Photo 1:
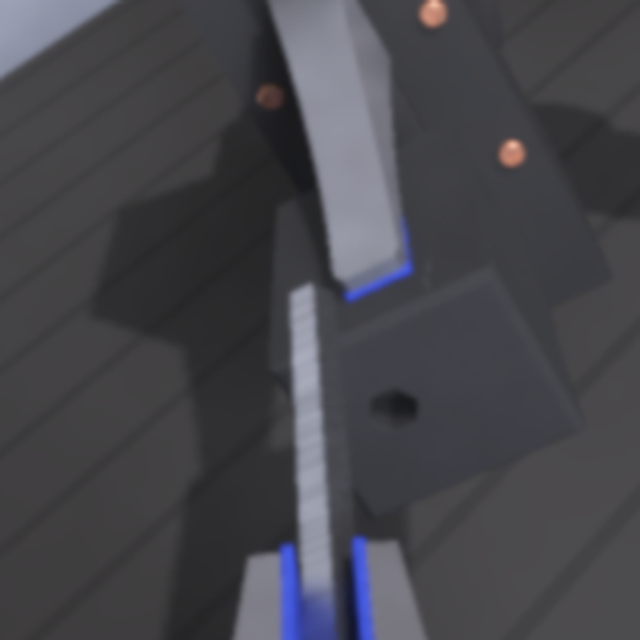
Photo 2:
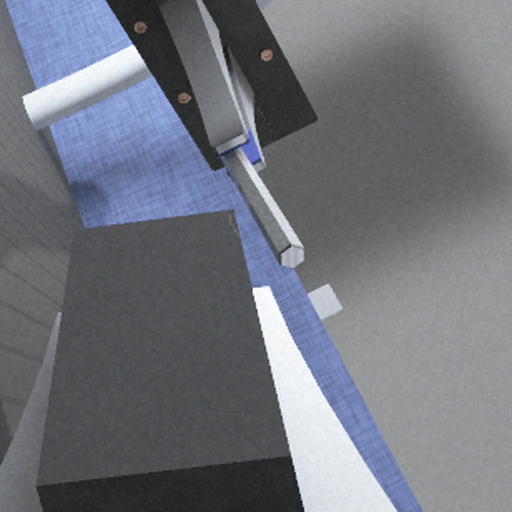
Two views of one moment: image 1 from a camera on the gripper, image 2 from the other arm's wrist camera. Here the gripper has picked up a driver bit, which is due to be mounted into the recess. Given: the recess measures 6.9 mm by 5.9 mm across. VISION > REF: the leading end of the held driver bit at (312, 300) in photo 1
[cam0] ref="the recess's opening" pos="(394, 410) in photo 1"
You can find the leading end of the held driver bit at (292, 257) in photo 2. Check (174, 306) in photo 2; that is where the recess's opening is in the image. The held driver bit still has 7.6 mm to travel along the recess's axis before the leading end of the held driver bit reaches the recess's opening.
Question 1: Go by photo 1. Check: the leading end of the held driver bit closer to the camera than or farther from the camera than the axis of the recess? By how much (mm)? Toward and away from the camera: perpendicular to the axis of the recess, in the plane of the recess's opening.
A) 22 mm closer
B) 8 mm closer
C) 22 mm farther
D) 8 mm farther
A
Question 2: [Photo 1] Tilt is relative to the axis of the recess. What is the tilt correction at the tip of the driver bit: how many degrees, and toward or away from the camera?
9° away from the camera
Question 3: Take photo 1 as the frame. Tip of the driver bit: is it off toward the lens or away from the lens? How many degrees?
Toward the lens, 9°
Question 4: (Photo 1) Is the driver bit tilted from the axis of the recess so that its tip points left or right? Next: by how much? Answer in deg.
left, 2 deg
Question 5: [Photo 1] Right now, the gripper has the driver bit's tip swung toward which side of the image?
Left
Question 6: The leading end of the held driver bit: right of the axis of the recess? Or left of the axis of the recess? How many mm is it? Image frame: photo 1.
left, 9 mm
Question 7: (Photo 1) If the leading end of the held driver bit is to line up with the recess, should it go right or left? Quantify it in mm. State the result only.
right, 9 mm
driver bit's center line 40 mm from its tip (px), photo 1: (331, 600)
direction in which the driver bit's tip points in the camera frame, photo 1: [-0.01, -0.47, 0.88]
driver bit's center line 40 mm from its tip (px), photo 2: (234, 158)
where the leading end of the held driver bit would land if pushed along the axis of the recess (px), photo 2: (301, 285)
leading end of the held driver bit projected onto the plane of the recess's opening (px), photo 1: (312, 267)
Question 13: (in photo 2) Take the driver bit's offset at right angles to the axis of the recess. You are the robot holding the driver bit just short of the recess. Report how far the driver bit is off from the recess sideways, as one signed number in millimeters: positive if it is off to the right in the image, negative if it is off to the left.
+24 mm
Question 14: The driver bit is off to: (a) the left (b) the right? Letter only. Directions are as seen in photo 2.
b
